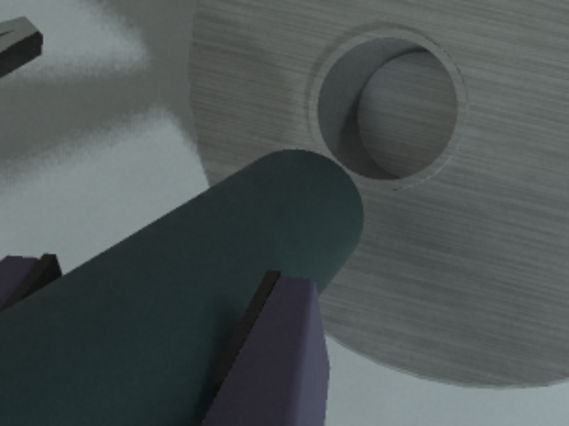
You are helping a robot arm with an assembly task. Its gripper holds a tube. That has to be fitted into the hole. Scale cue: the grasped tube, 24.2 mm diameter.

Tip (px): (295,216)
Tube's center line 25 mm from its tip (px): (257,250)
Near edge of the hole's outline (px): (457,112)
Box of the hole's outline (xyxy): [317, 37, 457, 179]
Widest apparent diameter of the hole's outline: 144 px
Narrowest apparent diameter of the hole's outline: 139 px
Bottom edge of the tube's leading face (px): (292,282)
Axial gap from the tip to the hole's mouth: 27 mm
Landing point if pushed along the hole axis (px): (342,212)

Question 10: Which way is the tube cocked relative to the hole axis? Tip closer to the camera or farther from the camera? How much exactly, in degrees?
7 deg farther

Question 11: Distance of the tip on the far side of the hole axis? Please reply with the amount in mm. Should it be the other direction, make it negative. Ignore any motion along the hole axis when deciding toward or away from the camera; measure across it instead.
+8

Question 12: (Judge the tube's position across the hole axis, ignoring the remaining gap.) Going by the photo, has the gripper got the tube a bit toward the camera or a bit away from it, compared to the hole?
A bit away from the camera, 8 mm.

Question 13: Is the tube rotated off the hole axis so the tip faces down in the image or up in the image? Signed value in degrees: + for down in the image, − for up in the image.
-10

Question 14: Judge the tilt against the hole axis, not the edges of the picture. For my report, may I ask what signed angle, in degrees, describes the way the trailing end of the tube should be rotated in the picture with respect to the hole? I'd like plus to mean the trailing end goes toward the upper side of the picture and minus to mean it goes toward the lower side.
+10°
